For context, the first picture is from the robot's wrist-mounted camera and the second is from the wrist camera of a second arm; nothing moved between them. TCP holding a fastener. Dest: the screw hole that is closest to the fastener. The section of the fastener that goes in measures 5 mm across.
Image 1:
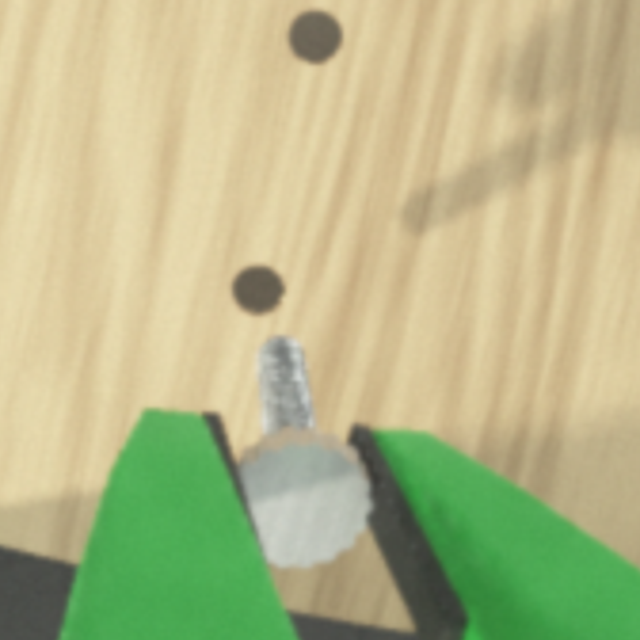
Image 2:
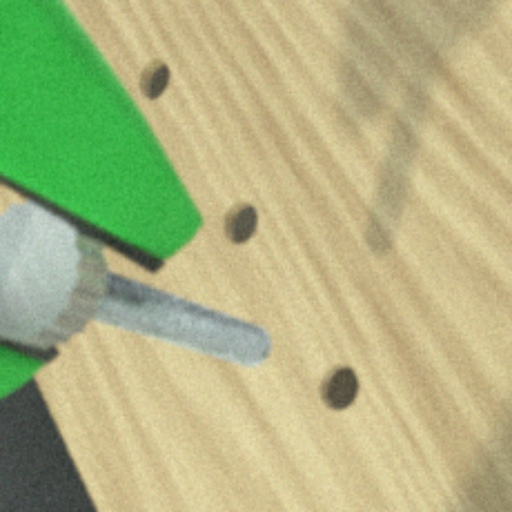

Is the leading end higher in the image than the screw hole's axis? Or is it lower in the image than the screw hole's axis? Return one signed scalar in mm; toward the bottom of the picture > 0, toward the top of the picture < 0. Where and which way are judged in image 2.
-2.3

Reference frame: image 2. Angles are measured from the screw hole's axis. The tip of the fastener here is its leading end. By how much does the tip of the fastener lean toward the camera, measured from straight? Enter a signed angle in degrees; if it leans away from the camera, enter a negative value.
-5°

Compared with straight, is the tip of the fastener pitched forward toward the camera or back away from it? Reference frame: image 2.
The tip is pitched back away from the camera.

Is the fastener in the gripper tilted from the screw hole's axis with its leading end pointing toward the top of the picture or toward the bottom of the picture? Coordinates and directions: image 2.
Down

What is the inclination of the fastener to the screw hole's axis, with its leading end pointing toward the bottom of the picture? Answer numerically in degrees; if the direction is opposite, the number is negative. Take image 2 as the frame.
+2

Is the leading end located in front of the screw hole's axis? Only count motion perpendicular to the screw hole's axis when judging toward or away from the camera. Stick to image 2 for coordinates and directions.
Yes

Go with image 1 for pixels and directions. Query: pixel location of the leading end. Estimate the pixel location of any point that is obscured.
(280, 355)

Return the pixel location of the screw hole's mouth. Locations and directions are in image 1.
(257, 290)

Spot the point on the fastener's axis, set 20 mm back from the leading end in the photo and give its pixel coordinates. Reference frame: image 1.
(289, 434)

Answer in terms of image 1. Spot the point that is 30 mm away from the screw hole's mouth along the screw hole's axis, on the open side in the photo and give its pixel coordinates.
(248, 372)

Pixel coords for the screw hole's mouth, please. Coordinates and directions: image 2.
(339, 387)

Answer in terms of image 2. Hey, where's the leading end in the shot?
(254, 346)

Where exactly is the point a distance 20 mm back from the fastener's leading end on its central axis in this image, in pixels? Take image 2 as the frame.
(140, 308)

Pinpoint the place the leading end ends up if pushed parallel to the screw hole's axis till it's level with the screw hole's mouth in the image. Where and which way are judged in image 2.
(356, 374)

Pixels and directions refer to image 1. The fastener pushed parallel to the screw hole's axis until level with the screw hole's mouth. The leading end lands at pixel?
(283, 297)
